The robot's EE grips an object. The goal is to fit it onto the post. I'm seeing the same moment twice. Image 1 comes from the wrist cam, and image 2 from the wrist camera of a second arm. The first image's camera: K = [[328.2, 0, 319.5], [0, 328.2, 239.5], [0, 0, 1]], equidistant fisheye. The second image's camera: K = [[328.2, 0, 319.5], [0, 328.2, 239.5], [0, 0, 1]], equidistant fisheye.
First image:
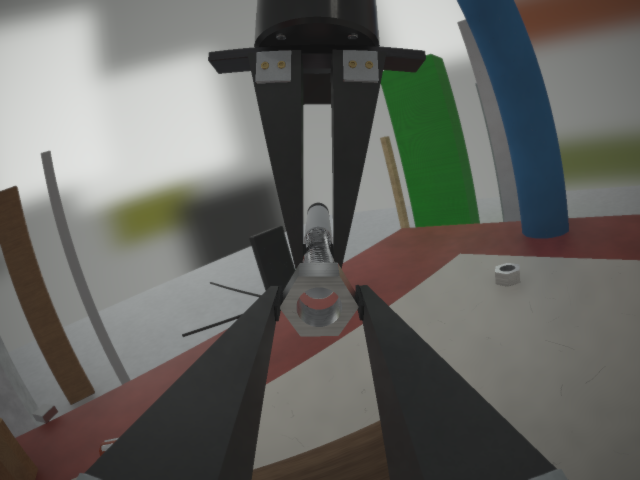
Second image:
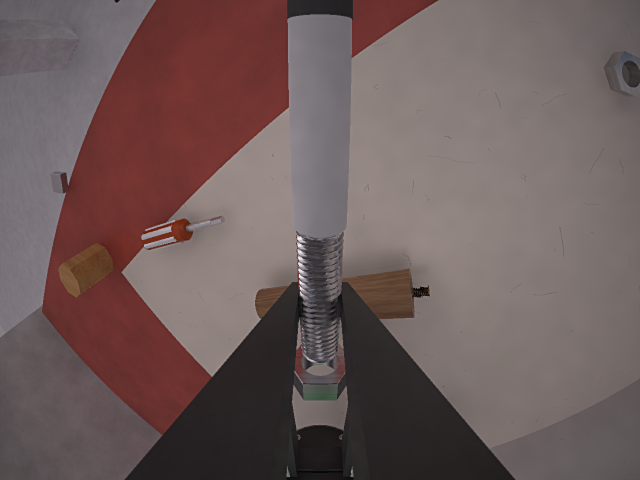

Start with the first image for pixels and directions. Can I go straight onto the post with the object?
Yes. It's lined up and straight, so slide it straight on.
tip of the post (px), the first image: [318, 283]
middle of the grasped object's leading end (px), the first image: [318, 291]
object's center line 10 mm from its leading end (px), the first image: [319, 303]
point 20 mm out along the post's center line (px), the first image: [318, 306]
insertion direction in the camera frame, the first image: [-0.01, -0.30, 0.95]
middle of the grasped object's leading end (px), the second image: [320, 360]
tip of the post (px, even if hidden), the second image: [319, 350]
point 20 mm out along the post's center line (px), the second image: [319, 377]
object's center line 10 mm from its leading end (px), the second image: [320, 373]
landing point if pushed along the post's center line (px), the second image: [320, 350]
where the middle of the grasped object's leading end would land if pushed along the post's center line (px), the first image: [318, 283]
